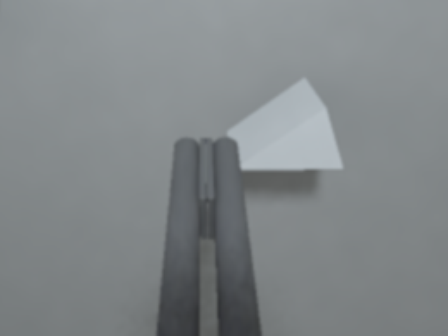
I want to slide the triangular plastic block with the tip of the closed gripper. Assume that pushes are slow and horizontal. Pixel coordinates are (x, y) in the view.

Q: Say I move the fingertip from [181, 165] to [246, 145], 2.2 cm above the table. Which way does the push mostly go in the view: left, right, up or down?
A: right

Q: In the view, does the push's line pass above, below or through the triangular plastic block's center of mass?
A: Through it

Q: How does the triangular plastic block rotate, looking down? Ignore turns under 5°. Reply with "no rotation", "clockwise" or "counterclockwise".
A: no rotation
